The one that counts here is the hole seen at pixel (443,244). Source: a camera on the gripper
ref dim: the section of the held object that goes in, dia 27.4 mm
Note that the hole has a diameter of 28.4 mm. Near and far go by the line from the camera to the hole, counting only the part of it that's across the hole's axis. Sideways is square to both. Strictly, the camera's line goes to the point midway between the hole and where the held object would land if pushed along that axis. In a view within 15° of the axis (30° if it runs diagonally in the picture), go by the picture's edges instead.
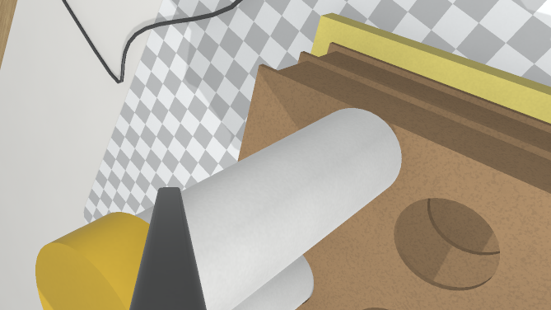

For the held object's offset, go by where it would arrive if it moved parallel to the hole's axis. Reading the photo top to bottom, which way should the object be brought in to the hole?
Toward the bottom
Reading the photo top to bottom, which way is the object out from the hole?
Toward the top
